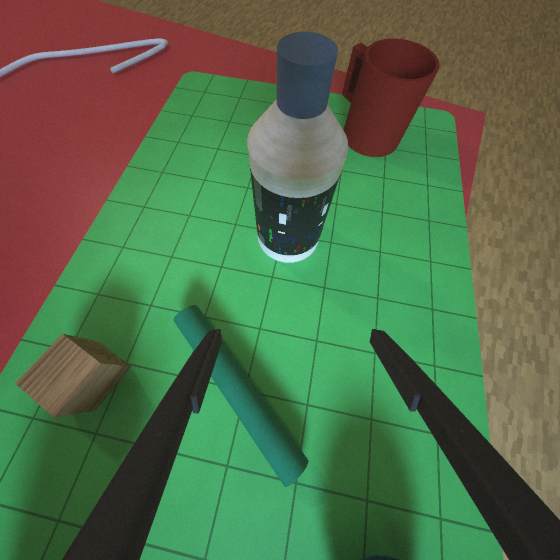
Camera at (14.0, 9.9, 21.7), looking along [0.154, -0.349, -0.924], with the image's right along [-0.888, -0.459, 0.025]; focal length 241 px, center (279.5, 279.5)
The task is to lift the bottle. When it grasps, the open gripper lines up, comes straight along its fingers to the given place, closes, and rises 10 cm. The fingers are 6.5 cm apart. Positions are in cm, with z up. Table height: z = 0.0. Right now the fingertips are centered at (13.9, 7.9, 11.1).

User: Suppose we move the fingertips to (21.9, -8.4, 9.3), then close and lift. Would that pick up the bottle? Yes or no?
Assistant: Yes

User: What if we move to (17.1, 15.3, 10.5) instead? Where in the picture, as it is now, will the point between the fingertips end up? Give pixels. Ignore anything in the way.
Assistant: (132, 476)

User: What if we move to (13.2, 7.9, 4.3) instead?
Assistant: (297, 356)

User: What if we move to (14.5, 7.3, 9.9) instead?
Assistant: (289, 323)

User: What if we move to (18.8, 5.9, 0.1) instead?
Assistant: (248, 311)
